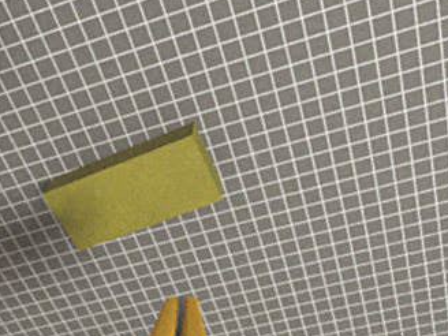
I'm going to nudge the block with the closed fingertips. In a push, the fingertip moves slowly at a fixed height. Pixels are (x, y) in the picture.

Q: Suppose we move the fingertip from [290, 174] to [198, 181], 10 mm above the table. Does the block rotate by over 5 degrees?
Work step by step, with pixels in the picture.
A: In the picture, it goes mostly left.
The center of mass is at [135, 188].
The push's line passes through the center of mass.
Pushing left, through the center of mass, slides it with almost no turn.
Answer: No
